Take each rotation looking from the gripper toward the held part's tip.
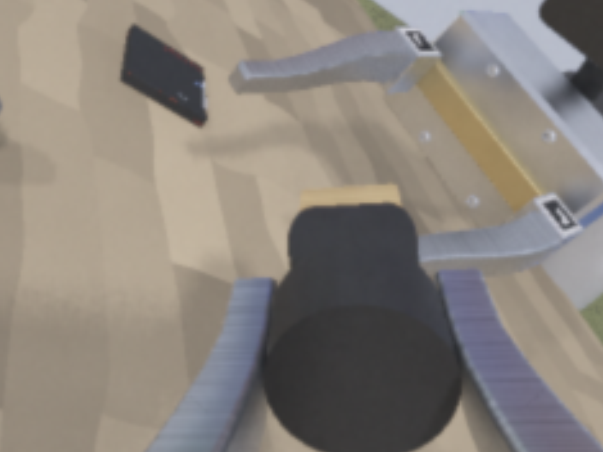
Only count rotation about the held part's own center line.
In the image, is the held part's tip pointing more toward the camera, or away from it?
Away
